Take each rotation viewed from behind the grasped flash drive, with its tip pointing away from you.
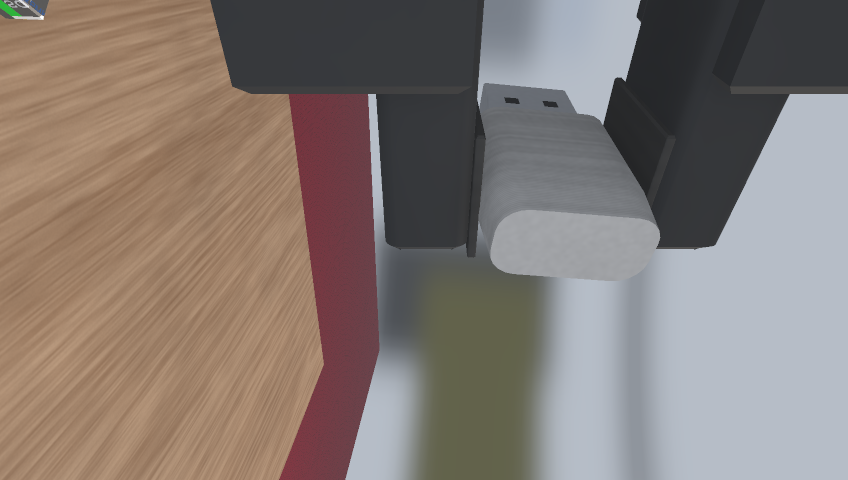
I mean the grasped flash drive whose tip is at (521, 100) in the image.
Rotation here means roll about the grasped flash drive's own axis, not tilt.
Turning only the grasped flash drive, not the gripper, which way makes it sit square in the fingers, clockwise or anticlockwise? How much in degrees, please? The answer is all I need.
anticlockwise, 5°
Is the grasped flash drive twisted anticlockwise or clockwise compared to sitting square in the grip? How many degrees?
clockwise, 5°
